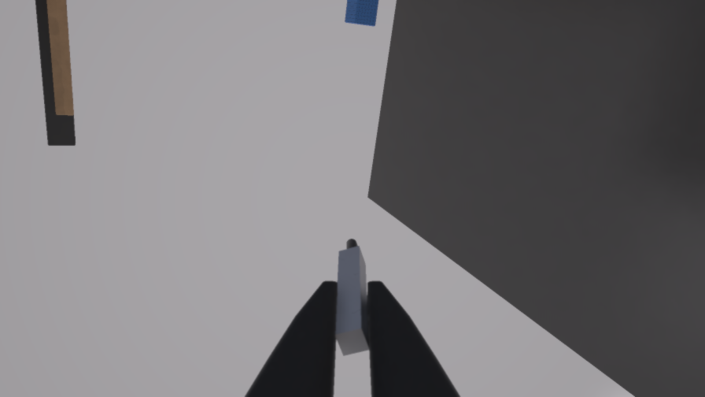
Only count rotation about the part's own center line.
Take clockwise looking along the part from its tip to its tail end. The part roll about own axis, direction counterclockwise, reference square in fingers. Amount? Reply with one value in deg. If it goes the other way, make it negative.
-17.0

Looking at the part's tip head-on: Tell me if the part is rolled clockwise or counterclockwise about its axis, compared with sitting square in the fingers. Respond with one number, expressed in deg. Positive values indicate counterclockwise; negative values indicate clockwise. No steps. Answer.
-17.0

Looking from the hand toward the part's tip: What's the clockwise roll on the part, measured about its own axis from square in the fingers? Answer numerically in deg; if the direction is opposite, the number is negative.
-17.0

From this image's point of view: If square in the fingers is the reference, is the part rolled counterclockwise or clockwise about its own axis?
Counterclockwise

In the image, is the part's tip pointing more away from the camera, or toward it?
Away
